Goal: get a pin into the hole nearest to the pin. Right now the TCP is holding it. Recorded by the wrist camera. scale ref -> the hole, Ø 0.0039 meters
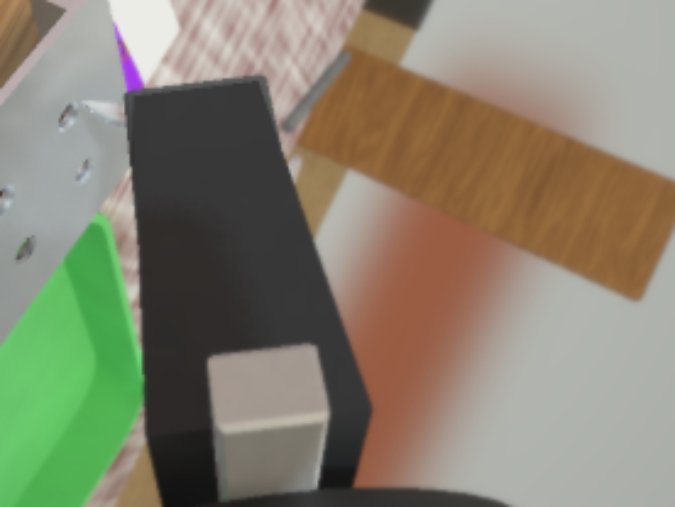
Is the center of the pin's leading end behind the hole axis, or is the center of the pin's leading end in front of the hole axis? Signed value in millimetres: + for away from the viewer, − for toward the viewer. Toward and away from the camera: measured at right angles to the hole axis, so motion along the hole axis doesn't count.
-3
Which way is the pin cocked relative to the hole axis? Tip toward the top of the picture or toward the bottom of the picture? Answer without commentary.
down
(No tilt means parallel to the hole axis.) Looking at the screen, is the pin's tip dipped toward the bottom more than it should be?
Yes
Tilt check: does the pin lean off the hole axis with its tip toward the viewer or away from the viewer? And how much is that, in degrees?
Unclear from this view: somewhere between 29.0° toward and 1.0° away. A closer look or another angle would help.
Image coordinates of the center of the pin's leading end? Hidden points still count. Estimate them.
(81,101)
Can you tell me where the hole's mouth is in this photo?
(68,117)
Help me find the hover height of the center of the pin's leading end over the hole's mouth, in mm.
2
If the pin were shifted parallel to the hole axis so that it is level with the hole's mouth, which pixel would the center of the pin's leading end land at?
(70,96)
